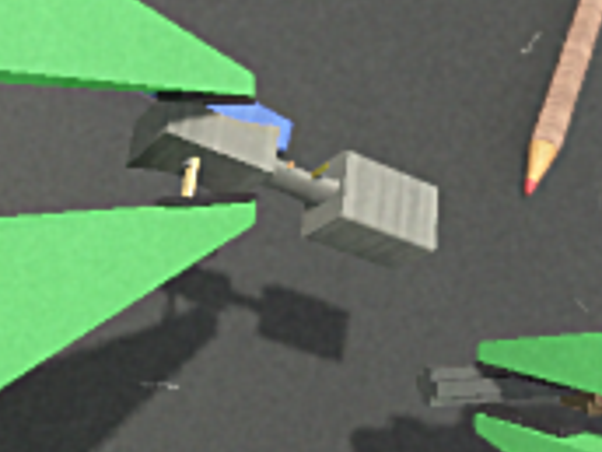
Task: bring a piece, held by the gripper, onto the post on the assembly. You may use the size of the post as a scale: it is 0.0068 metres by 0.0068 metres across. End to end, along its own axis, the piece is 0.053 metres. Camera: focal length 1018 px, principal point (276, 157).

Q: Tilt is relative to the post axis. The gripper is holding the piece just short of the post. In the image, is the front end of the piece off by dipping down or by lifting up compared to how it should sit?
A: down
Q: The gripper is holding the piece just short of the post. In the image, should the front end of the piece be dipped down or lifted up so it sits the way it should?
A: up
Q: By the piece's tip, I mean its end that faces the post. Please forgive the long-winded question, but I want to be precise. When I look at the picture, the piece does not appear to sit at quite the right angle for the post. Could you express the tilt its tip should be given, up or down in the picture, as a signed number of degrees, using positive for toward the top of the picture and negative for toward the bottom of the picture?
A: +17.3°
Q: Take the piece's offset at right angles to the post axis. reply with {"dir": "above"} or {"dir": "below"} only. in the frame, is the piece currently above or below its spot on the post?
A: {"dir": "above"}
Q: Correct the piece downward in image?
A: Yes
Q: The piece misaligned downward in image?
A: No
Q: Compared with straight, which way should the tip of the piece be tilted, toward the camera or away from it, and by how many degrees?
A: Toward the camera, 3.1°
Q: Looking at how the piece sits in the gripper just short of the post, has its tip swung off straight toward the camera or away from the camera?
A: Its tip has swung 3.1° away from the camera.
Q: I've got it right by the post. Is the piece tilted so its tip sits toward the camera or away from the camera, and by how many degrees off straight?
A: Tip away from the camera, 3.1°
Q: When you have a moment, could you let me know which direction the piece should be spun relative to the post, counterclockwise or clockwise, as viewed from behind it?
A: Clockwise
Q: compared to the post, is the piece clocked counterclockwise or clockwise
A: counterclockwise
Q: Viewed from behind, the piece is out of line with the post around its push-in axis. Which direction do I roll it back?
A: Clockwise
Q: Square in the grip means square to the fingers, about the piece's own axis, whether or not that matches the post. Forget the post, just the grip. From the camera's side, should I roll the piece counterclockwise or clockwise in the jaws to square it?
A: clockwise
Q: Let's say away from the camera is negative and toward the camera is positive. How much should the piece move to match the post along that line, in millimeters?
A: -6 mm
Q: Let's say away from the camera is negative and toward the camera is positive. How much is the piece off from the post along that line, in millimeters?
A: +6 mm
